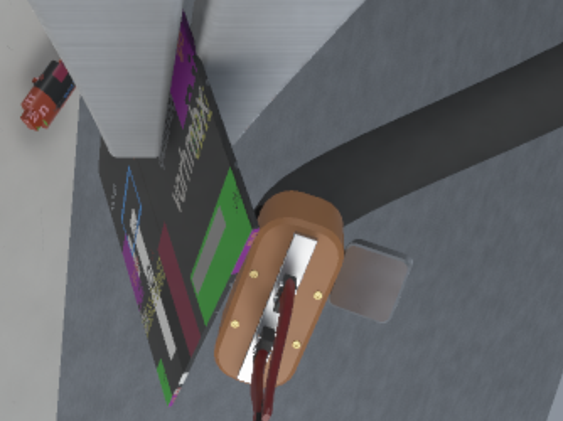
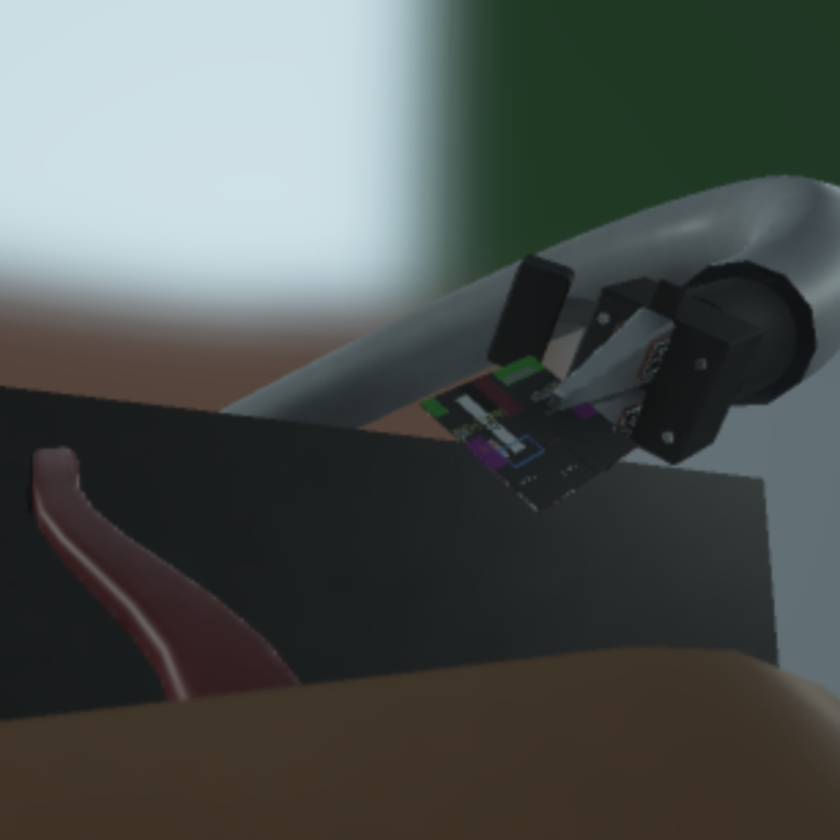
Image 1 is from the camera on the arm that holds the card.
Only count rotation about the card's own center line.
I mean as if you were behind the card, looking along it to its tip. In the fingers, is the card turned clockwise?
no
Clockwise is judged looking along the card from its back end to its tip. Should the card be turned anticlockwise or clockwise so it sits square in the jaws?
clockwise
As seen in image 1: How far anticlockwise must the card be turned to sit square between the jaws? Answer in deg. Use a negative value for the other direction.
-15
